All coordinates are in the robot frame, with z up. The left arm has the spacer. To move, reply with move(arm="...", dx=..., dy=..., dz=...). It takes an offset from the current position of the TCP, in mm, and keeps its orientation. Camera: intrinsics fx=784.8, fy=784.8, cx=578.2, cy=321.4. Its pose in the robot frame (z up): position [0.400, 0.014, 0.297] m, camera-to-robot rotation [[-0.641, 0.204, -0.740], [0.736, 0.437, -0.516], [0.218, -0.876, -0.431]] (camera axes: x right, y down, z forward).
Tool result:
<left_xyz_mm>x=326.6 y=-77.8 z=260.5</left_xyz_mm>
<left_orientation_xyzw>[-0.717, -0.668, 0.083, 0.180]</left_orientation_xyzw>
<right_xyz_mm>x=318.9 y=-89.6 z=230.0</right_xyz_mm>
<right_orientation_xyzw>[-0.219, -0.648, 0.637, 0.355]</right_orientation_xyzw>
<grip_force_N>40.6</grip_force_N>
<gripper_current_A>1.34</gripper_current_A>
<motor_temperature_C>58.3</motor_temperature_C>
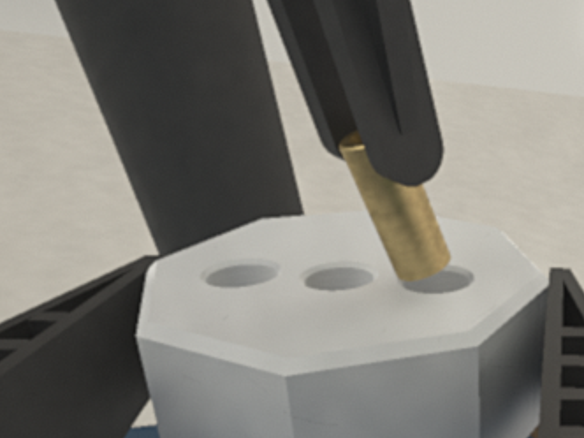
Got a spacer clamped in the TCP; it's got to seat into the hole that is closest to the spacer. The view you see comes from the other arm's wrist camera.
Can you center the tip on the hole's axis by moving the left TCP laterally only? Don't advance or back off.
move(arm="left", dx=-2.2, dy=0.2, dz=0.3)

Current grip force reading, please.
40.6 N
